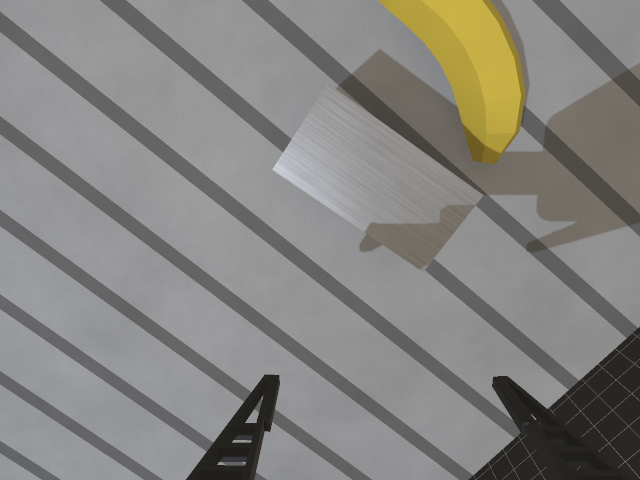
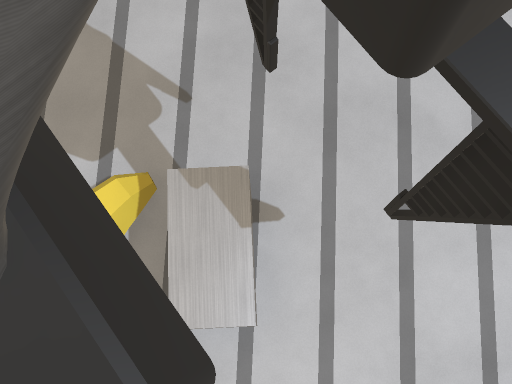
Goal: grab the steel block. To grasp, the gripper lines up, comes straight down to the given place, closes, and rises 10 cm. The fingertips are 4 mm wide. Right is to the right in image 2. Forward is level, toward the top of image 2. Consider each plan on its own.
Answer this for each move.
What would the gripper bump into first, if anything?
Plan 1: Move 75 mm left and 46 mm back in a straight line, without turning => Nothing
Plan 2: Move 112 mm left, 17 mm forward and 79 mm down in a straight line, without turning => The steel block
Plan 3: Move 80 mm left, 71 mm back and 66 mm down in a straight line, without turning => The steel block
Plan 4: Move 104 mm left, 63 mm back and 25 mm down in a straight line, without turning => Nothing
